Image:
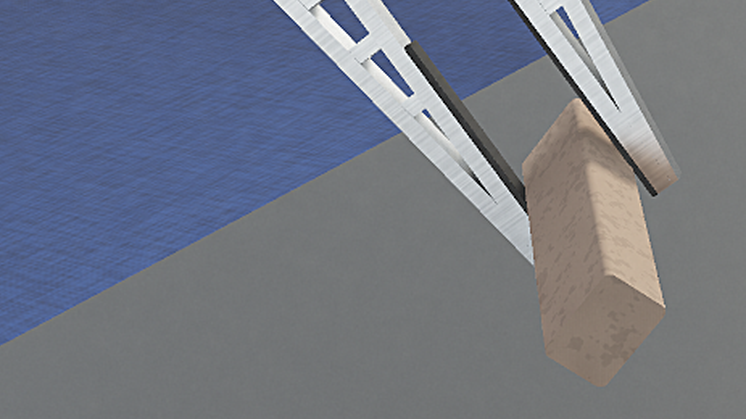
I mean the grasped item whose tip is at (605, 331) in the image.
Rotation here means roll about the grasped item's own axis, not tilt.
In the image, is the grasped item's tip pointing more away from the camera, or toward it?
Toward
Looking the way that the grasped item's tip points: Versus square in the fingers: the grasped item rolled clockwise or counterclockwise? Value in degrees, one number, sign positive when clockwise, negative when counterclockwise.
15.6
